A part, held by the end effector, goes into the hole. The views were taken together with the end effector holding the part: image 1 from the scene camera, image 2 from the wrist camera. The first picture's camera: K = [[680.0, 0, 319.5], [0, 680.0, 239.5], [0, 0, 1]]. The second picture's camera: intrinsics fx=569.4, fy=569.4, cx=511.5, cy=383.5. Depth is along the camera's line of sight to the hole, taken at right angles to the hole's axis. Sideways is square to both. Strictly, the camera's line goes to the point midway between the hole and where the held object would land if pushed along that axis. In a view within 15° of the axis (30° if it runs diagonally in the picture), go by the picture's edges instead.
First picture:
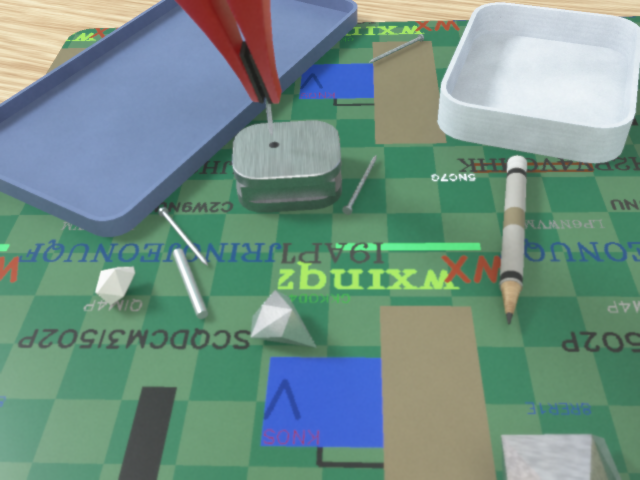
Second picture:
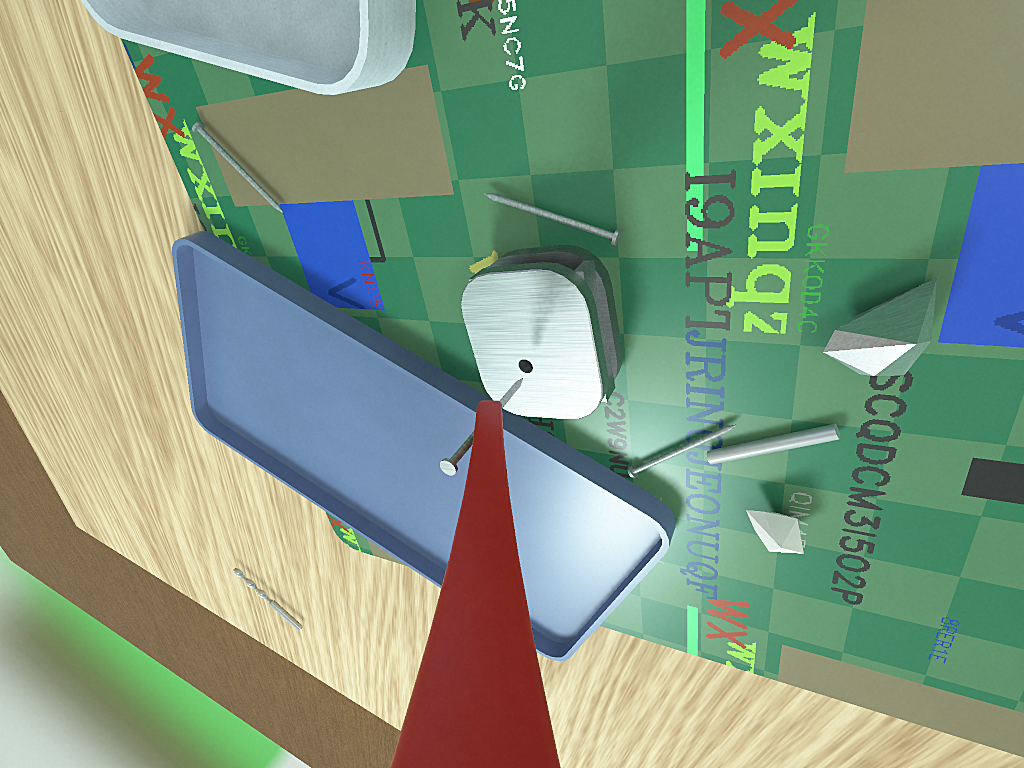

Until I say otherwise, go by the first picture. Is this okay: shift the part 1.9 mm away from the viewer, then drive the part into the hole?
Yes. It's already straight, so go ahead.

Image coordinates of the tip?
x=271, y=136

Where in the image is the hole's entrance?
x=274, y=144

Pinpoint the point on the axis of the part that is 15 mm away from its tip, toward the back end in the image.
x=268, y=108

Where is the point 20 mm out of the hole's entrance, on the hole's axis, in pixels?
x=270, y=108

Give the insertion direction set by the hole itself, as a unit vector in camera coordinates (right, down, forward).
[0.04, 0.71, 0.71]

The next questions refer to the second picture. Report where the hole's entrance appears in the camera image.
x=525, y=366

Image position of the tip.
x=522, y=378

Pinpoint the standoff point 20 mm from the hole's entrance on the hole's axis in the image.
x=495, y=401

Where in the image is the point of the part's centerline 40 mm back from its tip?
x=453, y=460

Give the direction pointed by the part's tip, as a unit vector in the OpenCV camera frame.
[0.44, -0.51, 0.74]

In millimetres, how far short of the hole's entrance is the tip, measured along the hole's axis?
6.5 mm

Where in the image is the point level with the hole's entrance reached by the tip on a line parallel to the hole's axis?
x=531, y=367

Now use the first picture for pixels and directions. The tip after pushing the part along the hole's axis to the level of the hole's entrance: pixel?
x=273, y=147
